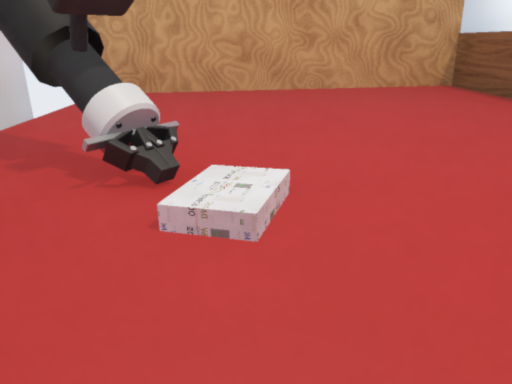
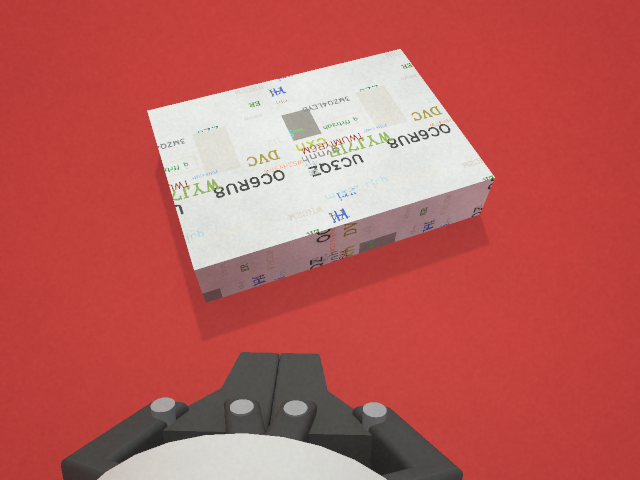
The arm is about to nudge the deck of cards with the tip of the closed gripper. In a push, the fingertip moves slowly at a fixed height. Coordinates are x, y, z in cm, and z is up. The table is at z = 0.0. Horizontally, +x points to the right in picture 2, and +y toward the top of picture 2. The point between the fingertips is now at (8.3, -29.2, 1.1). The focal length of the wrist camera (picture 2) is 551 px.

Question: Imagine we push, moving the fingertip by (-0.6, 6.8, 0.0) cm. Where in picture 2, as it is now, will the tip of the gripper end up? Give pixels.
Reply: (271, 169)

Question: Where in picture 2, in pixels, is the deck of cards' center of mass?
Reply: (313, 162)

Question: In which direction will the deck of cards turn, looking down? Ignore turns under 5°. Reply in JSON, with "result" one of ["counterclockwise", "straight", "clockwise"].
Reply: {"result": "clockwise"}

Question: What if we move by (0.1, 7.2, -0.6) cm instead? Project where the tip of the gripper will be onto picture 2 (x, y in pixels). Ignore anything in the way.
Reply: (293, 171)
